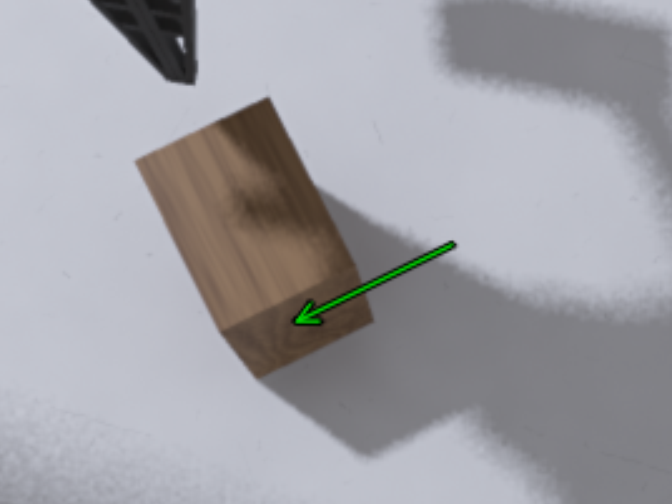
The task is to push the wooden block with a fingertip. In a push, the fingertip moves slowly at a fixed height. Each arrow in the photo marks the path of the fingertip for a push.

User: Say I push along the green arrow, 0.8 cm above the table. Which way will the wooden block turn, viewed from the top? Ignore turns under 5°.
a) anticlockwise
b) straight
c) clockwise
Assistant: c

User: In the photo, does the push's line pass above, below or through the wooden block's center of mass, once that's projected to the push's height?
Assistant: Below it

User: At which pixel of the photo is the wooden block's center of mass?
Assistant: (262, 246)

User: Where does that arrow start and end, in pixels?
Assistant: From (452, 244) to (297, 321)
